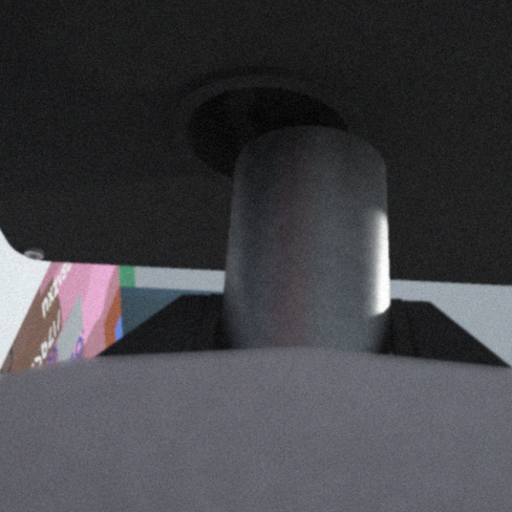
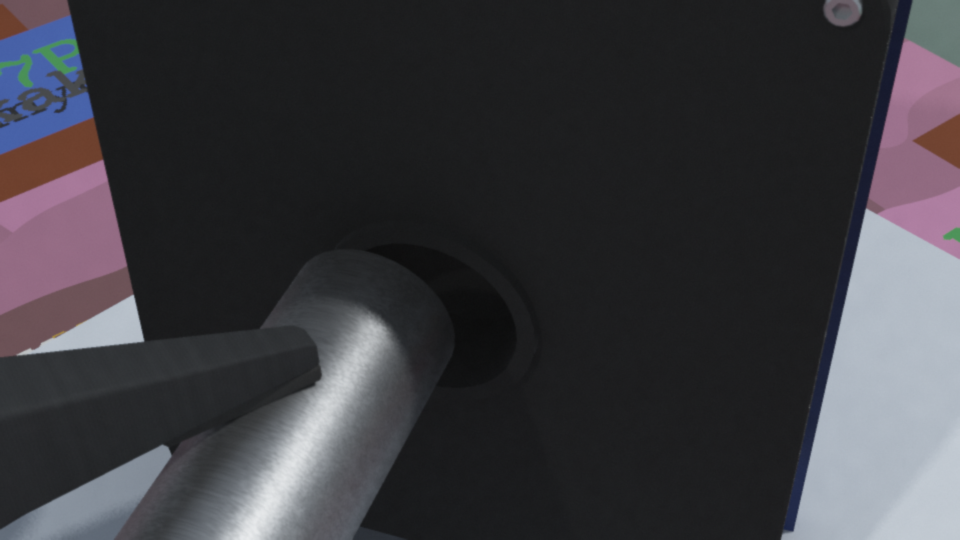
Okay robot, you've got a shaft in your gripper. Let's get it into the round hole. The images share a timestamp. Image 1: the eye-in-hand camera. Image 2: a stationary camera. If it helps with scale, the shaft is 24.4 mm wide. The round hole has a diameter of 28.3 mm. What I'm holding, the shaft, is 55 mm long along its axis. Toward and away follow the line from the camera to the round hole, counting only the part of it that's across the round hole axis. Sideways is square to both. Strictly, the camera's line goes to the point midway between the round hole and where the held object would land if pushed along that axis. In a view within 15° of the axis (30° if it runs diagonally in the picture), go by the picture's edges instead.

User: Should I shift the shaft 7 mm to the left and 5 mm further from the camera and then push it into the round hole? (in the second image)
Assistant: No. That move goes the wrong way. Shift the shaft 7 mm to the right and 5 mm further from the camera. Then push it straight in.
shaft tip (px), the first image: (310, 173)
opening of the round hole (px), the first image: (268, 140)
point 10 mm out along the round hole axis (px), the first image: (265, 189)
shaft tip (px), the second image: (374, 317)
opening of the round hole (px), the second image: (425, 318)
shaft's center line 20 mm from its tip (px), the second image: (312, 416)
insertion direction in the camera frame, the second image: [0.32, -0.63, 0.71]
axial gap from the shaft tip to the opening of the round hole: 9 mm
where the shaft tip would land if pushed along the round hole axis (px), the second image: (397, 276)
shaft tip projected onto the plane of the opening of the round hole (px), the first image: (311, 128)
